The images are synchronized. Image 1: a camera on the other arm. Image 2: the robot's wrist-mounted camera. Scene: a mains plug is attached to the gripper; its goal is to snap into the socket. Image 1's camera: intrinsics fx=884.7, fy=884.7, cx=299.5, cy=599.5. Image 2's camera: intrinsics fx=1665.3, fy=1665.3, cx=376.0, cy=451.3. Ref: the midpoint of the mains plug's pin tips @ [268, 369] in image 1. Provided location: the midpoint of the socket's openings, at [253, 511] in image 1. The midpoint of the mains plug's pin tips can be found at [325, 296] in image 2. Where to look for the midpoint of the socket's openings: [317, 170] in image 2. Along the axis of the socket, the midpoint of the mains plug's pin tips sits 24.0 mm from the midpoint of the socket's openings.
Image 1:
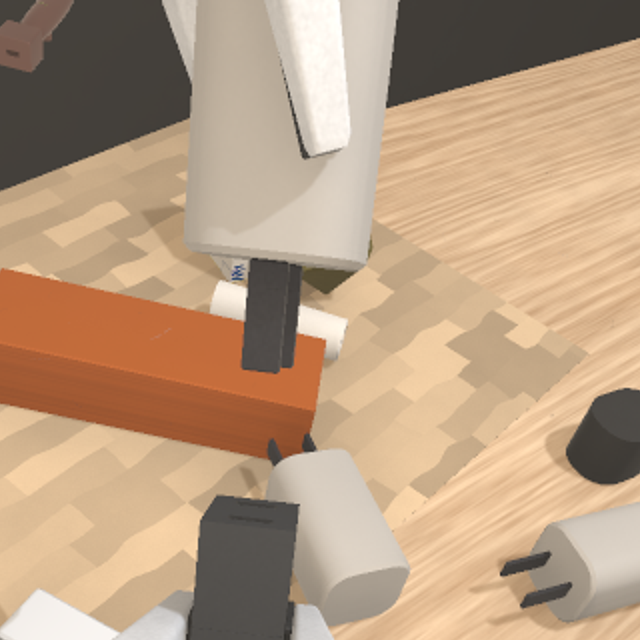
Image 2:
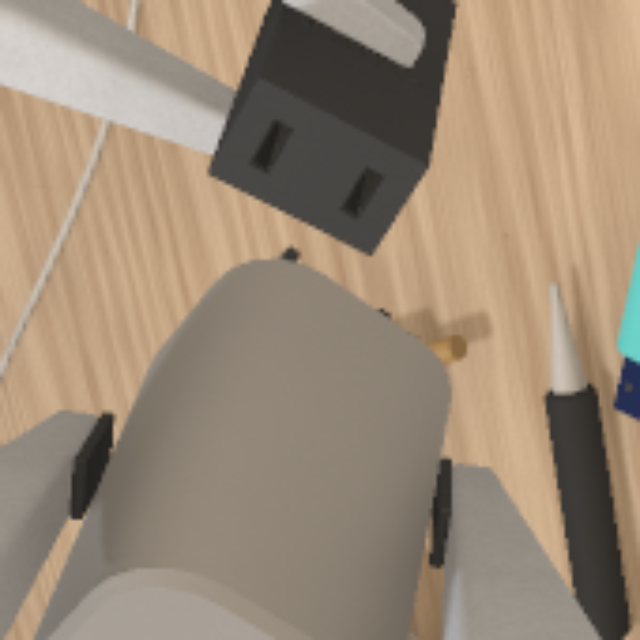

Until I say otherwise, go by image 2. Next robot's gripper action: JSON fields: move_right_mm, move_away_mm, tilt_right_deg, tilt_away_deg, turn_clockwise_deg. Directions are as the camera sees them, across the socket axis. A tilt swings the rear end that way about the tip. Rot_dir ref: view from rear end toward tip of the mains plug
{"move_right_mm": -4.7, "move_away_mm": -1.0, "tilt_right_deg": 2, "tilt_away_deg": 1, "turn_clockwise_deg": -8}
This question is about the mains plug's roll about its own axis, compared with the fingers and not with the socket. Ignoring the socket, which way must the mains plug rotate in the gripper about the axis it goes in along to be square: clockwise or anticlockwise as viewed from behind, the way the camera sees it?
anticlockwise
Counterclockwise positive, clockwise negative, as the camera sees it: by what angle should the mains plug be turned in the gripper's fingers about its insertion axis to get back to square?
29.5°
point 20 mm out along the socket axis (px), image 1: [264, 394]
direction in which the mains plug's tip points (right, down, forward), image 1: [-0.10, 0.94, 0.33]
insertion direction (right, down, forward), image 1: [-0.11, 0.95, 0.29]
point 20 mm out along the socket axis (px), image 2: [293, 259]
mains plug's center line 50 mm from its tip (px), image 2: [234, 598]
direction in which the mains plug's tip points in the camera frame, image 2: [0.14, -0.62, 0.77]
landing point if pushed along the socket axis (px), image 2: [351, 186]
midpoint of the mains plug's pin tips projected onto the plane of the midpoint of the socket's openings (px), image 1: [254, 506]
